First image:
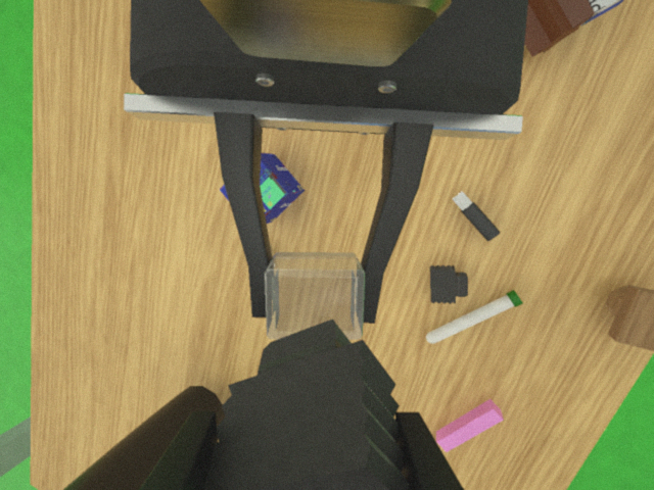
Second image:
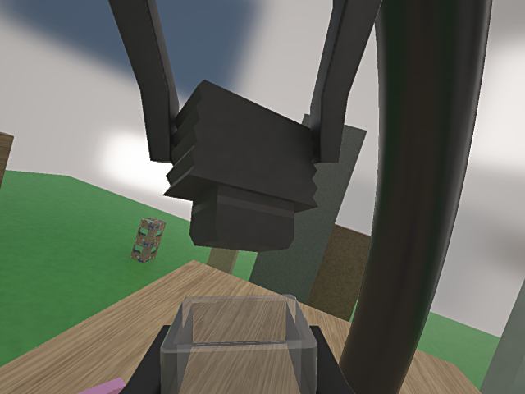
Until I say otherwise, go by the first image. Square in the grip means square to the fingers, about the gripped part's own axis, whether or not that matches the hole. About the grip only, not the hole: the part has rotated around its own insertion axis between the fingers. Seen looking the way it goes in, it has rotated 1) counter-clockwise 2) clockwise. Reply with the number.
1

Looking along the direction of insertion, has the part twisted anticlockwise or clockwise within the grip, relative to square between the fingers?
anticlockwise

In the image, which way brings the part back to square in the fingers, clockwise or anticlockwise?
clockwise

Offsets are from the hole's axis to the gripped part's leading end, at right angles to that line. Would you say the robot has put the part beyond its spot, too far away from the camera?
Yes

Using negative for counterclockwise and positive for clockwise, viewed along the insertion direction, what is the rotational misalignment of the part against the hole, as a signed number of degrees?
-30°

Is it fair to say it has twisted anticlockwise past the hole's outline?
Yes

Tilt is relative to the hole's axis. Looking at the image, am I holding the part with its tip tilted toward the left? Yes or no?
No

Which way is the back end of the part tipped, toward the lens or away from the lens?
Away from the lens

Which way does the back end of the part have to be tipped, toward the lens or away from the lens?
Toward the lens
